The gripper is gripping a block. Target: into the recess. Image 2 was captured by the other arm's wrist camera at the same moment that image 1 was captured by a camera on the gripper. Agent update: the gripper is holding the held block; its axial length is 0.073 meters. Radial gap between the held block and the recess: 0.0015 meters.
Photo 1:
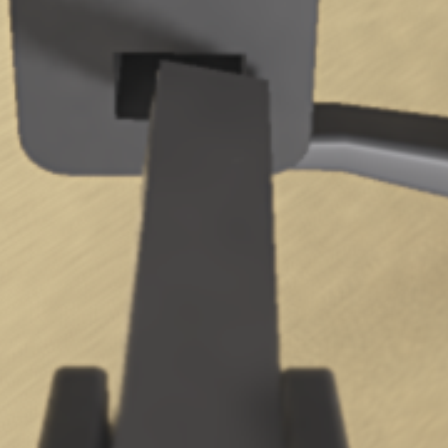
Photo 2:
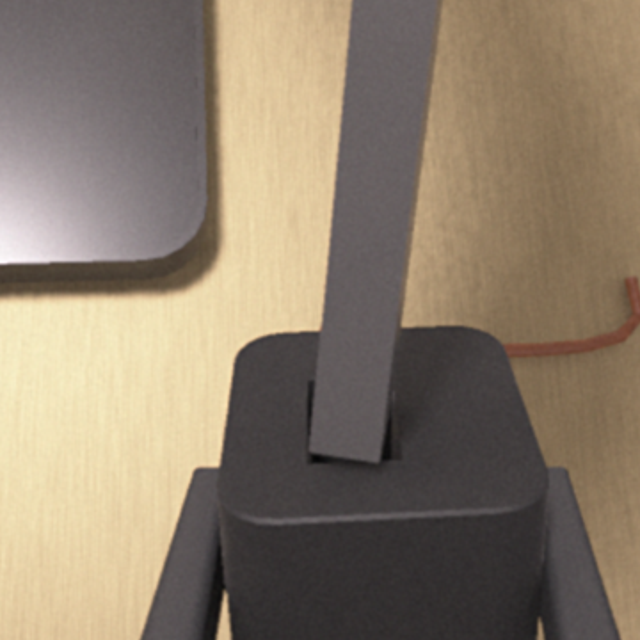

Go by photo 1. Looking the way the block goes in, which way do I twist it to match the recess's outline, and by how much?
Counterclockwise, 10°

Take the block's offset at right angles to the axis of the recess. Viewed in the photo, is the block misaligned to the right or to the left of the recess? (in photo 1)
Right

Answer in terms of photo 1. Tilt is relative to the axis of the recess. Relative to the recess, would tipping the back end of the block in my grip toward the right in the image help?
Yes

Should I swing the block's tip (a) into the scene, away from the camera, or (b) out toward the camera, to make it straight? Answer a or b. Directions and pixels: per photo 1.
b
